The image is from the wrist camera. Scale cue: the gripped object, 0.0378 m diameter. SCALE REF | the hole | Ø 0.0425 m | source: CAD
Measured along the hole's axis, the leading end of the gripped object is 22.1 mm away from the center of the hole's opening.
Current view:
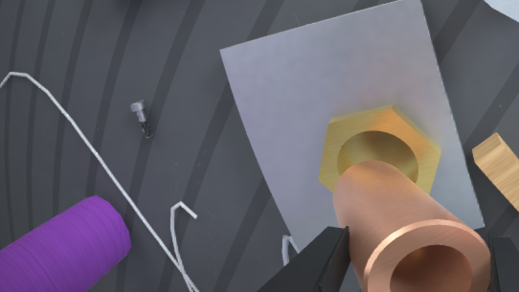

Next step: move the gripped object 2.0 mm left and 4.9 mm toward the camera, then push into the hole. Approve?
Not yet. Tilt the gripped object's tail end 14° left and 19° away from the camera, pivoting on its tip. Then make that move, and slide it straight in.
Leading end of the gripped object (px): (373, 199)
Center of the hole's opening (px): (377, 168)
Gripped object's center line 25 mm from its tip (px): (384, 215)
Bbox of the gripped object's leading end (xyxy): [332, 160, 411, 235]
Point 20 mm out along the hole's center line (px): (371, 187)
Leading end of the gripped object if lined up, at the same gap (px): (371, 189)
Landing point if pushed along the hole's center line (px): (378, 177)
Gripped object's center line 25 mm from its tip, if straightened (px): (365, 228)
